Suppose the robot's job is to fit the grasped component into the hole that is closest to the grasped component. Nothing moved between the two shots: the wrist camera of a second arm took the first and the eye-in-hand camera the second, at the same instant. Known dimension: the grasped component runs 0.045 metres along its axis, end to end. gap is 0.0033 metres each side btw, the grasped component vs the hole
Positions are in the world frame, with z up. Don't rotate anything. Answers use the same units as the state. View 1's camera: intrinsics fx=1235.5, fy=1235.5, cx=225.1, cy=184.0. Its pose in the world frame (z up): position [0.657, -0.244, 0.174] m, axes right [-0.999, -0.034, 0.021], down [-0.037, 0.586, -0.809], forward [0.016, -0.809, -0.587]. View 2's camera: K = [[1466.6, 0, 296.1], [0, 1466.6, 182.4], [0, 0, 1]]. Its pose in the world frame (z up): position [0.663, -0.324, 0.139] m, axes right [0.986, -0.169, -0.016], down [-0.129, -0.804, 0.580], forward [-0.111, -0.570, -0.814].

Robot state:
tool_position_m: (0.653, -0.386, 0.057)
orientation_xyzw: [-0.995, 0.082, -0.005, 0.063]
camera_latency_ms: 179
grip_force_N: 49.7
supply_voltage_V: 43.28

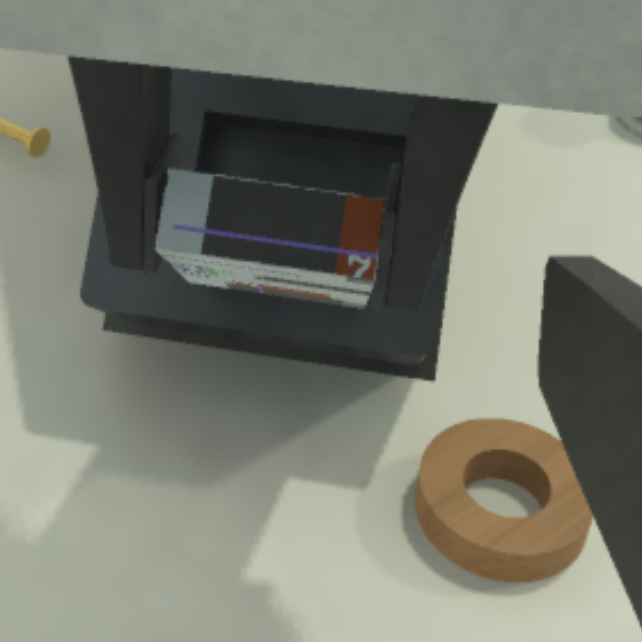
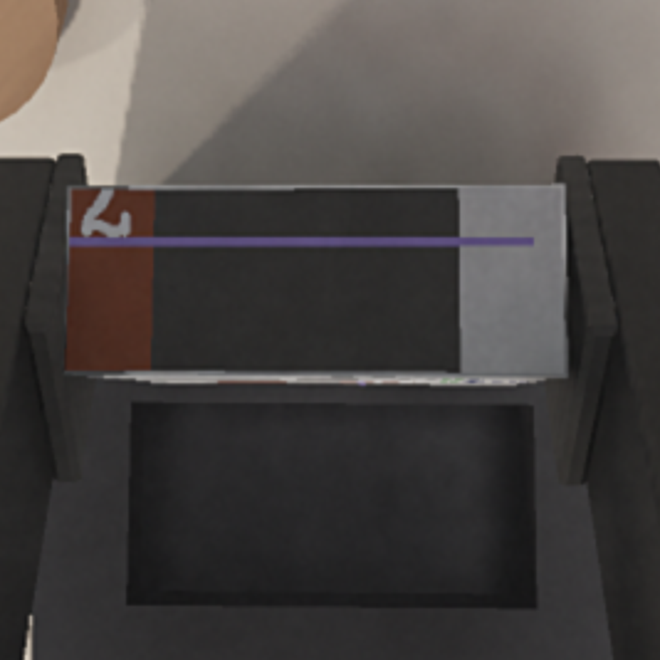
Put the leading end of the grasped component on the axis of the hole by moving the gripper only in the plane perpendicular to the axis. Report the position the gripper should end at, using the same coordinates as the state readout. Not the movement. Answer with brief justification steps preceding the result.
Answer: Now at (0.653, -0.386, 0.057)
Move by (-0.002, -0.012, 0.012)
x: 0.653 - 0.002 = 0.651
y: -0.386 - 0.012 = -0.398
z: 0.057 + 0.012 = 0.069
Answer: (0.651, -0.398, 0.069)

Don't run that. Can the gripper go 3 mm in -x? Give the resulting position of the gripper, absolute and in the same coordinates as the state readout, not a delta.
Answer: (0.650, -0.386, 0.057)
